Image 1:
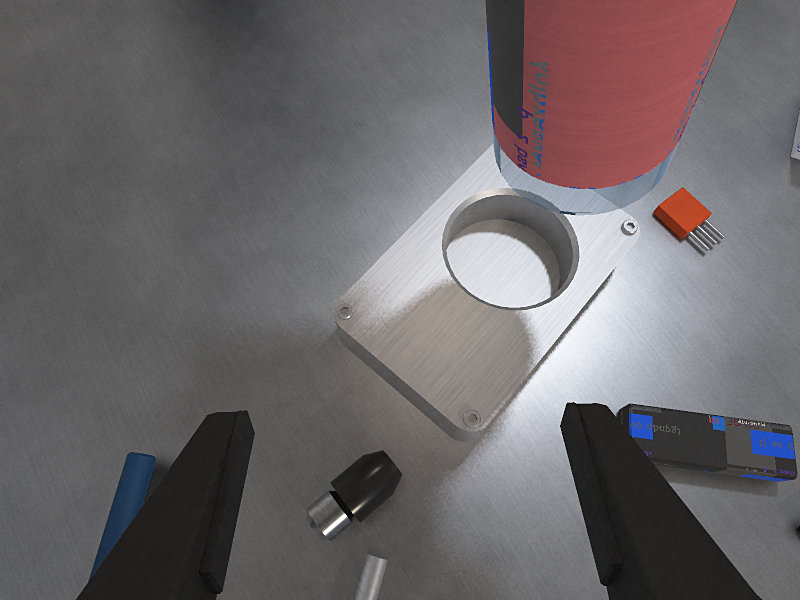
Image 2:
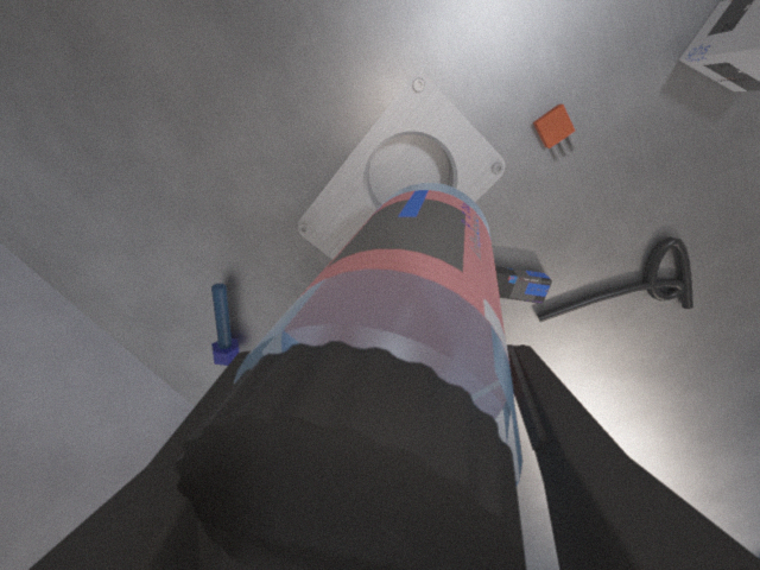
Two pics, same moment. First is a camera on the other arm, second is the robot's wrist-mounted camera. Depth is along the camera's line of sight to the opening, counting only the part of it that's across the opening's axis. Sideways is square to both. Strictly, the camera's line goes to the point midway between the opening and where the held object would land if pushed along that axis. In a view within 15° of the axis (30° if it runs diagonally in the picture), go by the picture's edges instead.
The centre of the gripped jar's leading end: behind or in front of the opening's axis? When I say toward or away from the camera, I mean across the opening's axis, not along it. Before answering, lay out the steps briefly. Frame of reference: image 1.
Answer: Leading end at [580, 144], opening at [510, 246]
Gap along the axis ≈ 75.2 mm
Pushed straight in, it lands at [524, 263]
Its miss has a component of 10.8 px toward the viewer
Scale that way ≈ 2.21 px/mm
Offset = 10.8 / 2.21 = 4.9 mm
=> in front

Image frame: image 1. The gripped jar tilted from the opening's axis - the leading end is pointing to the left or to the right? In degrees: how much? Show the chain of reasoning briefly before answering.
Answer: Leading end at [580, 144]
30 mm back along its center line: [593, 63]
If it were straight, that would be at [619, 62]
The difference has a component of 23.1 px to the left
At about 4.45 px/mm, that's 23.1 / 4.45 = 5.2 mm
Its rear end leans asin(5.2 / 30) = 10° that way, so its leading end points to the right
=> right, 10°
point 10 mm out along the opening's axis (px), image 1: [515, 234]
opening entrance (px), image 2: [410, 182]
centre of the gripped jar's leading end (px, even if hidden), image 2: [428, 241]
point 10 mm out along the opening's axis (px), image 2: [410, 186]
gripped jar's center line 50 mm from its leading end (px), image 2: [408, 306]
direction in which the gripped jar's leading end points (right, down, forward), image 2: [0.23, -0.46, 0.86]
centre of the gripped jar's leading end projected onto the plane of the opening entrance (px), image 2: [417, 195]
